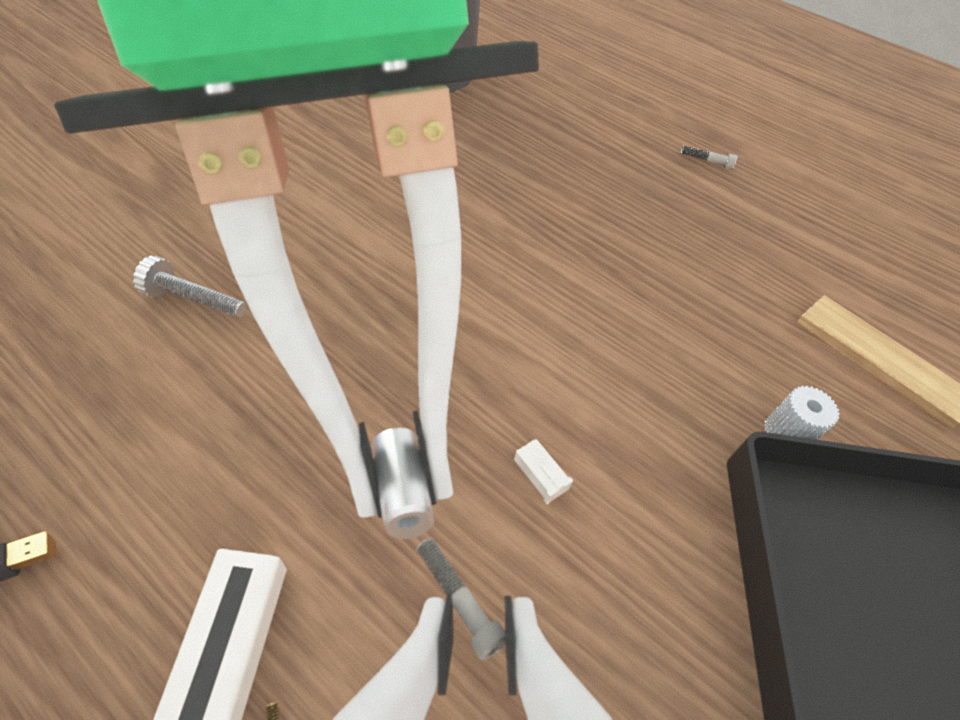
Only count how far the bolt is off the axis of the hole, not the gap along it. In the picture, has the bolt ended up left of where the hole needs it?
No
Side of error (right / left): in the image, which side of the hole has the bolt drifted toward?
Right
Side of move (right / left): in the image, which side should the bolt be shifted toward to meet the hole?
Left
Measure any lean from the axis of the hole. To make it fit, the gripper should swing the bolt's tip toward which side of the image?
Right
